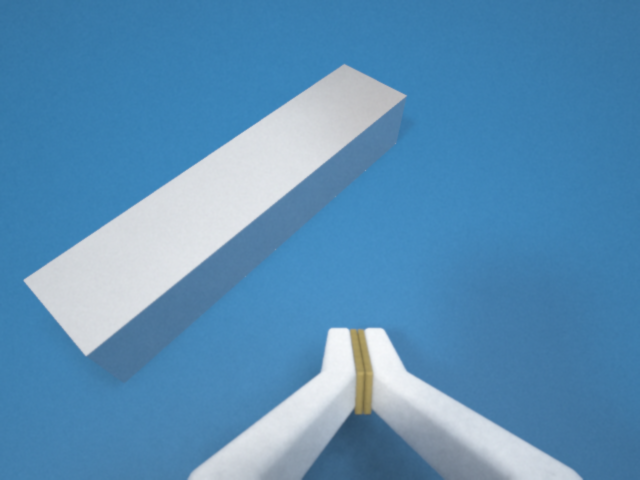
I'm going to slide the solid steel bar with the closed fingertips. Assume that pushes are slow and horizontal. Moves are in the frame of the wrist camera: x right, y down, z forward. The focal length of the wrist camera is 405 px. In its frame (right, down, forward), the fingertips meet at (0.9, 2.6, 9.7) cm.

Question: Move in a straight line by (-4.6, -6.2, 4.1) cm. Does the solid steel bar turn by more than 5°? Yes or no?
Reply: Yes

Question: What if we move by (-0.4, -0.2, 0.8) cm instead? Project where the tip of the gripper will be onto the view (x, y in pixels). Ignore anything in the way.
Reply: (338, 329)

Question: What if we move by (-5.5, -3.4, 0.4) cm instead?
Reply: (132, 207)
